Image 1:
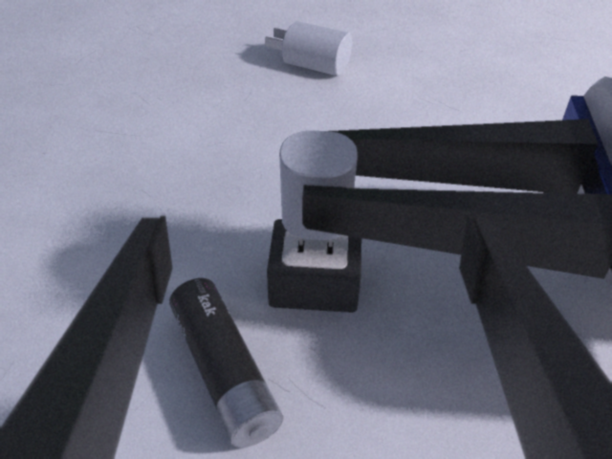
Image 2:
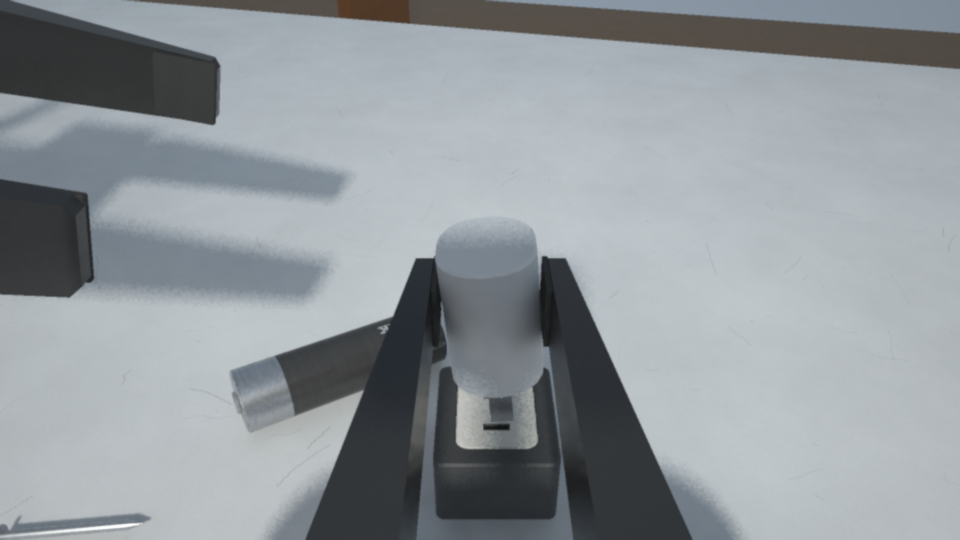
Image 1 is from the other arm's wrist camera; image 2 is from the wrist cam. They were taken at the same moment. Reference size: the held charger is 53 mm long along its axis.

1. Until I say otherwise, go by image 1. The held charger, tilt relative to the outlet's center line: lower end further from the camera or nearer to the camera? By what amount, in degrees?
further, 5°
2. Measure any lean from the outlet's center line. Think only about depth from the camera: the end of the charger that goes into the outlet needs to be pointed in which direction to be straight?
Toward the camera
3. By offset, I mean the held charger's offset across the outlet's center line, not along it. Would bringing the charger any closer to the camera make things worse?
No
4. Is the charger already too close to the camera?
No
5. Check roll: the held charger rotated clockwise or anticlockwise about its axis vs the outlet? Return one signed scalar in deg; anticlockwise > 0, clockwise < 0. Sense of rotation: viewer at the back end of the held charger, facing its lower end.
0
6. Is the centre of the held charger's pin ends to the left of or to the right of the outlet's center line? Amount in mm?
right, 0.1 mm
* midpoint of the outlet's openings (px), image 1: [315, 247]
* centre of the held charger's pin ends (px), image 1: [316, 240]
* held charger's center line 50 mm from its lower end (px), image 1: [318, 158]
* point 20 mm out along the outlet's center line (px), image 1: [316, 214]
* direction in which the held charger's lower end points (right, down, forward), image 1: [0.00, 0.63, 0.77]
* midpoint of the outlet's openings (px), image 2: [496, 410]
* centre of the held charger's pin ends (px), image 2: [501, 404]
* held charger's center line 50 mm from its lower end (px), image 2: [486, 255]
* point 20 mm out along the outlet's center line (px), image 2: [496, 357]
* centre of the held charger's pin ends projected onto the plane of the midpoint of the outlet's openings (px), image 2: [501, 410]
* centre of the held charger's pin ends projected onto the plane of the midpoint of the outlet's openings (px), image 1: [315, 244]
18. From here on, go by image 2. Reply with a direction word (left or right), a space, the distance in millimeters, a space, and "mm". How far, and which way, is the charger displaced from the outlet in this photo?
right 1.6 mm
